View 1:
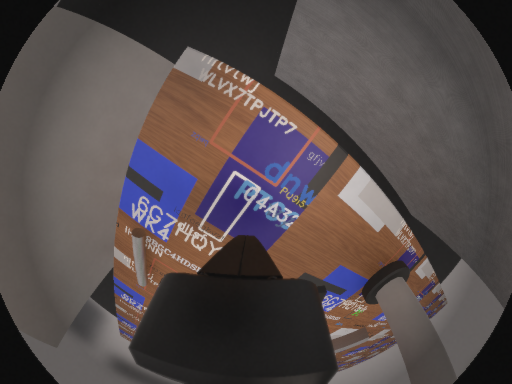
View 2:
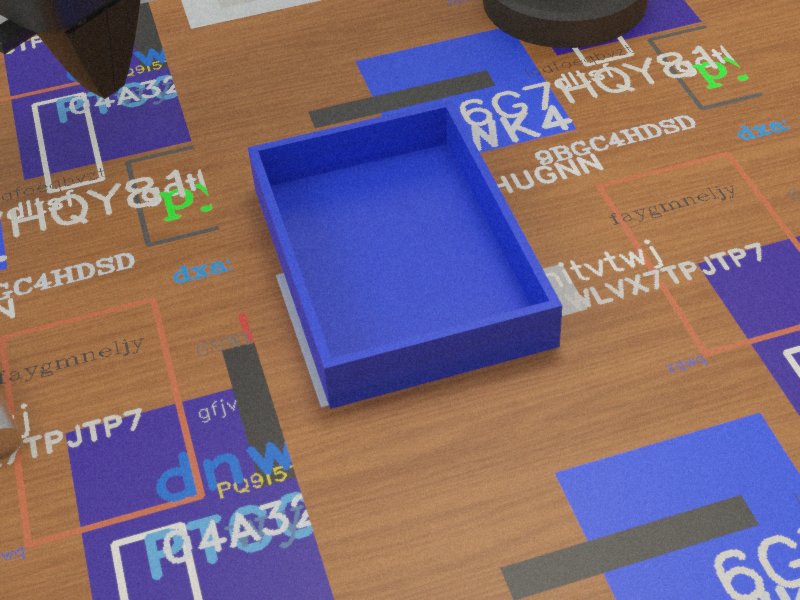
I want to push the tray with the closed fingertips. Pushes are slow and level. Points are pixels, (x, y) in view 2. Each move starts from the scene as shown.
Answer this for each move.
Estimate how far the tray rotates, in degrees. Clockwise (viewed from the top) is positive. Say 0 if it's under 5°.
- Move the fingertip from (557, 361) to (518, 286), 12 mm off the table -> -16
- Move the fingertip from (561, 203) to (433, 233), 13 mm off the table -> 0
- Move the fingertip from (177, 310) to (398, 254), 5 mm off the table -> 0
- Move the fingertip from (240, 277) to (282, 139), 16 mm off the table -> 16
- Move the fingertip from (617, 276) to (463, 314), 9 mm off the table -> 26
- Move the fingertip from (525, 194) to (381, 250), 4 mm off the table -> -21
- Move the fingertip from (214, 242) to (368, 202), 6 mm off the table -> 33
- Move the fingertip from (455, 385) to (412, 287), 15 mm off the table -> 0
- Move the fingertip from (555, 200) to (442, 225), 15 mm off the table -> 0
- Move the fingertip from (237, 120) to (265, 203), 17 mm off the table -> -17
